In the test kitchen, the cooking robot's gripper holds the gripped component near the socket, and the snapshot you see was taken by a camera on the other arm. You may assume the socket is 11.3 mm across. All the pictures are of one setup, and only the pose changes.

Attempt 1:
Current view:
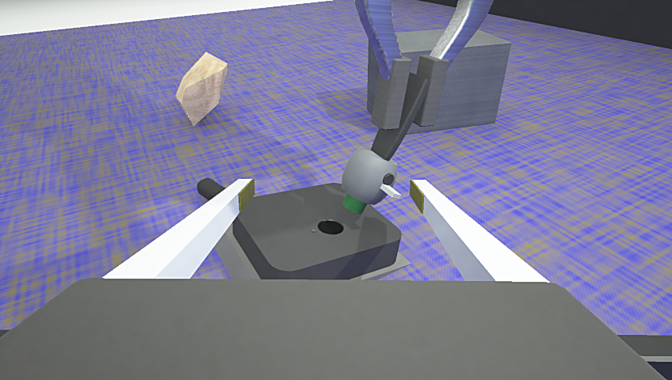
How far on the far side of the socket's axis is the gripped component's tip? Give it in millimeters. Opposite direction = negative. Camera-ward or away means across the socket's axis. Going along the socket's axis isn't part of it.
5.7
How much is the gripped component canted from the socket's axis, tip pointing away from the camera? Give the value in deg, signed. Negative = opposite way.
-12
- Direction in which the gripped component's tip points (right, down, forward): [-0.43, 0.86, 0.27]
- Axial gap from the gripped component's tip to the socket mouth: 7.6 mm

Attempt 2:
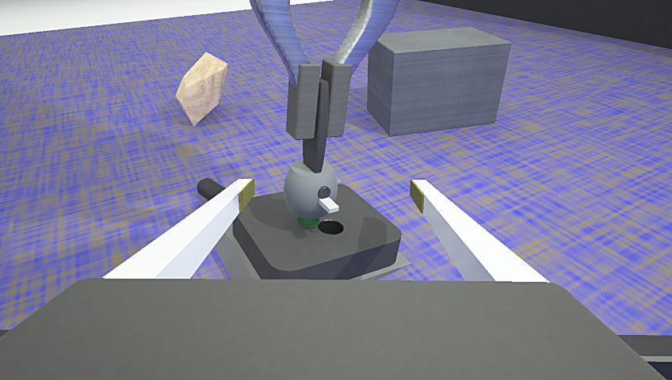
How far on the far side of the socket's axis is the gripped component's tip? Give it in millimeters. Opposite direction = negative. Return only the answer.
-0.4
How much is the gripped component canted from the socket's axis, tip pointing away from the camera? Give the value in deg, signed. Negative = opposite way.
1
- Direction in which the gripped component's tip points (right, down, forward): [-0.09, 0.87, 0.48]
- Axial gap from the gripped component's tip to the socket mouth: 1.6 mm

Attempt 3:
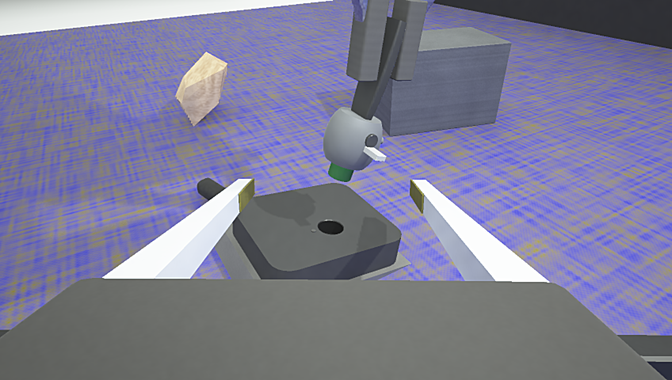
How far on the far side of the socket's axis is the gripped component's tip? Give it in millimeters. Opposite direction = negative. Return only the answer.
-1.5
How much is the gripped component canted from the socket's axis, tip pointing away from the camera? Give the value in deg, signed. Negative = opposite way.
-6
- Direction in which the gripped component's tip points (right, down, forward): [-0.31, 0.87, 0.37]
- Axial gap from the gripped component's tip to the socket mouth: 26.1 mm
